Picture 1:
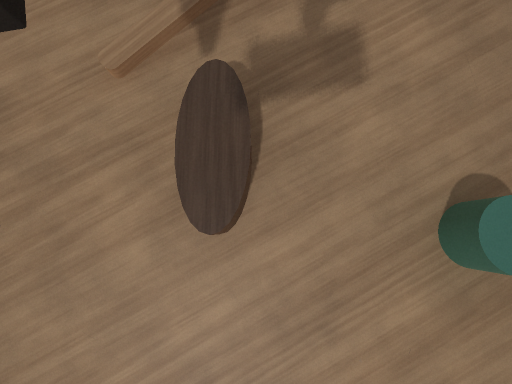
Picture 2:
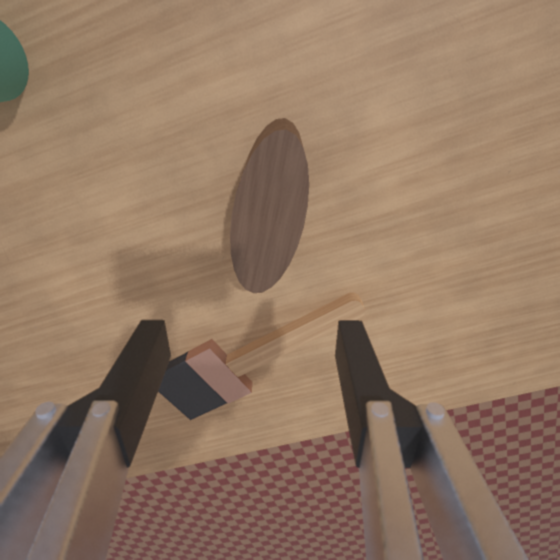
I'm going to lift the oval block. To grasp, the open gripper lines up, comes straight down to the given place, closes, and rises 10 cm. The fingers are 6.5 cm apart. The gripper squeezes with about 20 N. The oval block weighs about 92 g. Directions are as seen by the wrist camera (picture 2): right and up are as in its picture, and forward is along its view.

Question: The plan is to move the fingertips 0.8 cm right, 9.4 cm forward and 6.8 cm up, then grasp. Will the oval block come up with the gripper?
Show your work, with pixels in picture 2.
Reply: Open fingertips: [224, 208] and [326, 209]
Their height above the table: 2.5 cm
Way in: clear.
The fingers overlap it by 1.9 cm from their tips.
Width at the pads: 4.5 cm
Once gripped, the pads press on it about 5° from head-on.
Weight: about 92 g
Center of mass: [268, 208], 0.1 cm horizontally from the middle of where it's gripped
The pads can hold that.
Answer: Yes

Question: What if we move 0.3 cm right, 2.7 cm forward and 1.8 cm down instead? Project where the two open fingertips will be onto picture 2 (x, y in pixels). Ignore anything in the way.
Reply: [192, 368] and [334, 369]

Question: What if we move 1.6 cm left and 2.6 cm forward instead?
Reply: [149, 329] and [291, 330]
